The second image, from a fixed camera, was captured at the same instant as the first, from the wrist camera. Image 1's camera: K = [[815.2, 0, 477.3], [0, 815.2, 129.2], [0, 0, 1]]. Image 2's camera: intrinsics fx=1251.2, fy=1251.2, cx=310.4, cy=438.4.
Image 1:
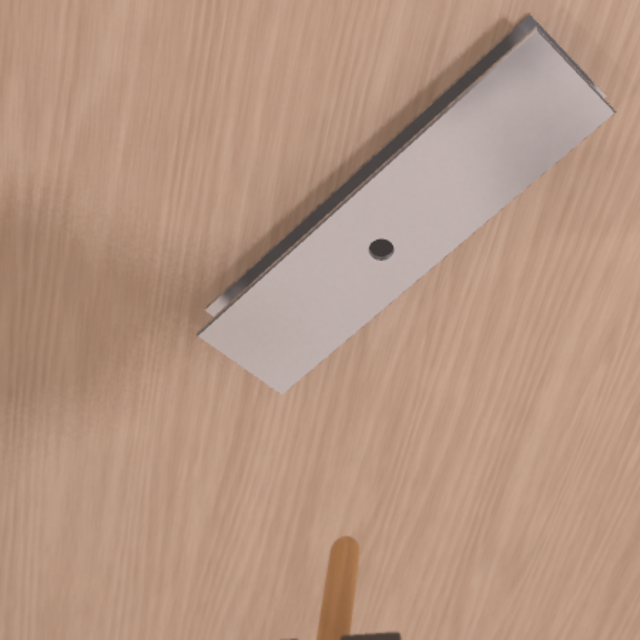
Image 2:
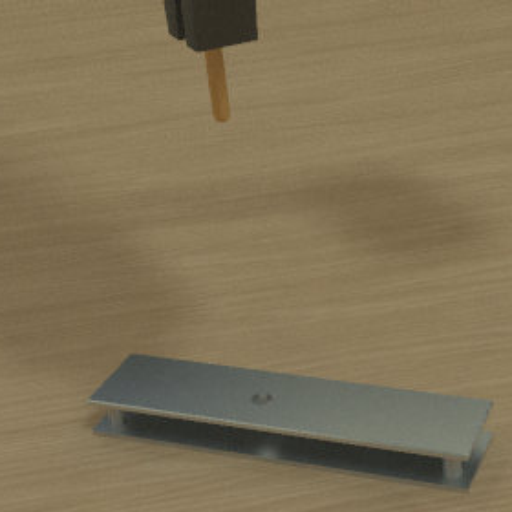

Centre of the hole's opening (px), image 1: (381, 249)
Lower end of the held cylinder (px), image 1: (346, 539)
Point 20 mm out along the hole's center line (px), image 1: (379, 302)
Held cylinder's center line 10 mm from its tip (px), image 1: (337, 605)
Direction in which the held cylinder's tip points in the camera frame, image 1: [-0.03, -0.40, 0.91]
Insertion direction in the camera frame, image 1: [-0.09, -0.41, 0.91]
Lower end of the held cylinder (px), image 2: (222, 122)
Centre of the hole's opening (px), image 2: (261, 399)
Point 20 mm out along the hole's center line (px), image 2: (253, 333)
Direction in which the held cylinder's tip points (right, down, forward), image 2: [0.10, 0.86, 0.50]
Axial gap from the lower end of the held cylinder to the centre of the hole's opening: 7.56 cm
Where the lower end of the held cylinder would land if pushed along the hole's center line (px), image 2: (253, 394)
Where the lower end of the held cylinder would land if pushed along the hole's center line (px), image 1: (366, 252)
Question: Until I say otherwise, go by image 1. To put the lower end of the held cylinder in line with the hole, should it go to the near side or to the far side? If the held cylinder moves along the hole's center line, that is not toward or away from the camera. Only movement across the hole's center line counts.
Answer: Near side
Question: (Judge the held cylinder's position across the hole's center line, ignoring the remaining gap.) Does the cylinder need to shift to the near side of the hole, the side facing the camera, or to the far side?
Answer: near
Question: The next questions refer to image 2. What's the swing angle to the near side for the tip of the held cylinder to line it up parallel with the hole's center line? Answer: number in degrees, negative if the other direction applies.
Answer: -3
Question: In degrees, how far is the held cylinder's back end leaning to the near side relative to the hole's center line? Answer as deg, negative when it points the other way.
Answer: -3
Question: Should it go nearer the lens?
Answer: Yes
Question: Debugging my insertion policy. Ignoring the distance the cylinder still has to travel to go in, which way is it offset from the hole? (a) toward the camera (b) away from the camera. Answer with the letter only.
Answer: b
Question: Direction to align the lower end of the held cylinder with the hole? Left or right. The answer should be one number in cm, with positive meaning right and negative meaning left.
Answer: 0.18
